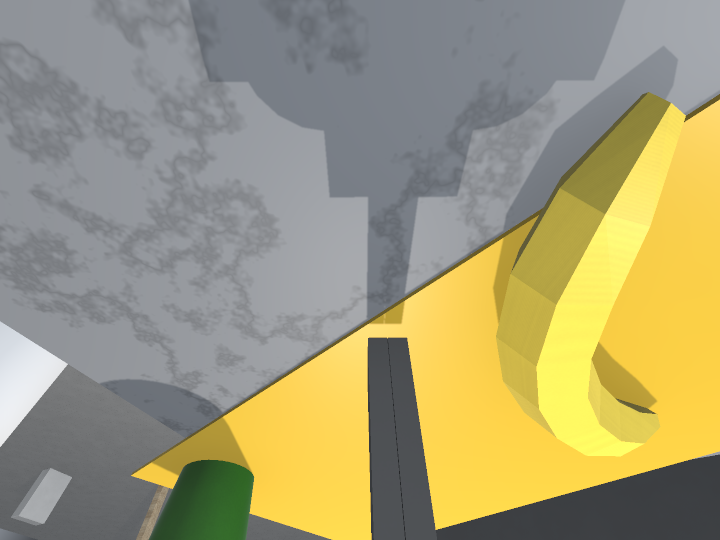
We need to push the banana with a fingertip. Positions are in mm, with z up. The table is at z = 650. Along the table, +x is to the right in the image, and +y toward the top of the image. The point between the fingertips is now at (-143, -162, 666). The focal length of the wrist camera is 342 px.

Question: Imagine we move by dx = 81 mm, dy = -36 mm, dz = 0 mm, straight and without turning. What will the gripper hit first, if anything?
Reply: The banana
